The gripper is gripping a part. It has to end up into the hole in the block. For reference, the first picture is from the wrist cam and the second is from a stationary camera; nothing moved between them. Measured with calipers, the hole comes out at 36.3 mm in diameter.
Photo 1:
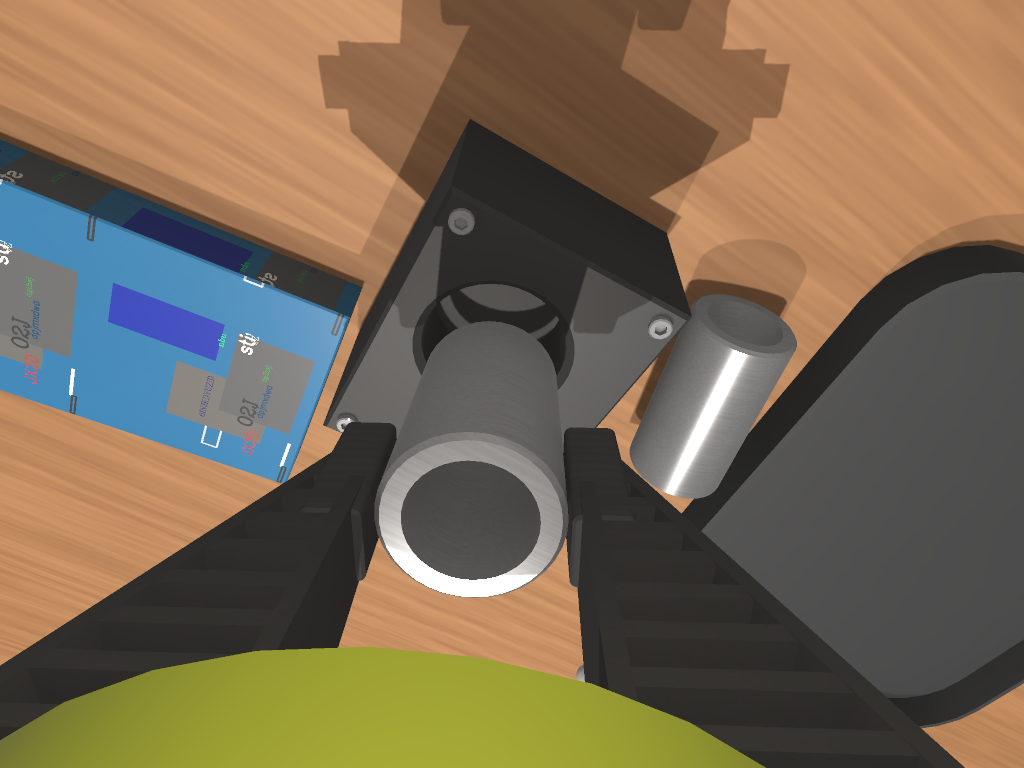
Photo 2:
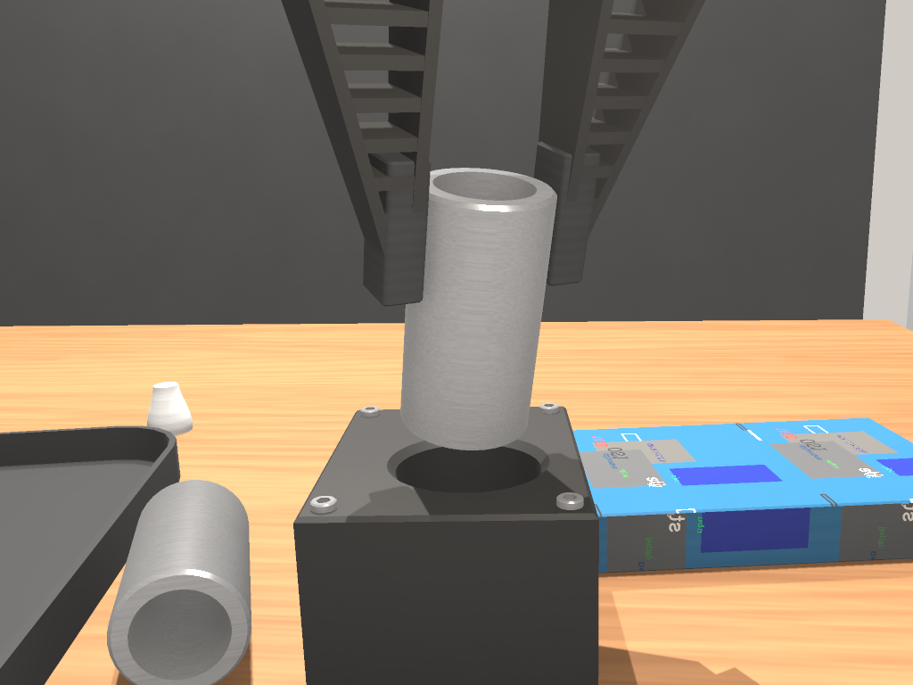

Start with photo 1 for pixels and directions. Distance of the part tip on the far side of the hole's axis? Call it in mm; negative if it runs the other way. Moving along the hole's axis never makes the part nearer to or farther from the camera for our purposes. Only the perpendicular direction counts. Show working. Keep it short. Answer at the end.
Photo 1: leading end at [490, 385], hole at [493, 352]
Photo 2: leading end at [464, 414], hole at [468, 461]
Let g be the gap along the axis, d the offset away from photo 1's camera, and s the offset to the right in photo 1
s ≈ 0.1 mm
In photo 1 it looks 7.8 mm out along the axis: 0.58 g + 0.82 d = 7.8
In photo 2 it looks 11.4 mm out along the axis: 0.94 g + 0.33 d - 0.13 s = 11.4
Solving: g = 11.7 mm, d = 1.2 mm
Final answer: 1.2

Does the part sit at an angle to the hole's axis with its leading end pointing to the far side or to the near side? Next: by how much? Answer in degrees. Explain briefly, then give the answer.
Leading end at [490, 385]
50 mm back along its center line: [474, 497]
If it were straight, that would be at [472, 554]
The difference has a component of 49.3 px to the near side
At about 3.79 px/mm, that's 49.3 / 3.79 = 13.0 mm
Its tail end leans asin(13.0 / 50) = 15° that way, so its leading end points to the far side
Final answer: far side, 15°
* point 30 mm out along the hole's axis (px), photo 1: [484, 432]
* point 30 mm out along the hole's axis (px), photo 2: [464, 343]
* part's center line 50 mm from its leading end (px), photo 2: [481, 219]
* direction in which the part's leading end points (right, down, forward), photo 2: [-0.07, 0.90, 0.44]
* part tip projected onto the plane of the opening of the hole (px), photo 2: [465, 459]
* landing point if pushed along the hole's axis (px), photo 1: [493, 356]
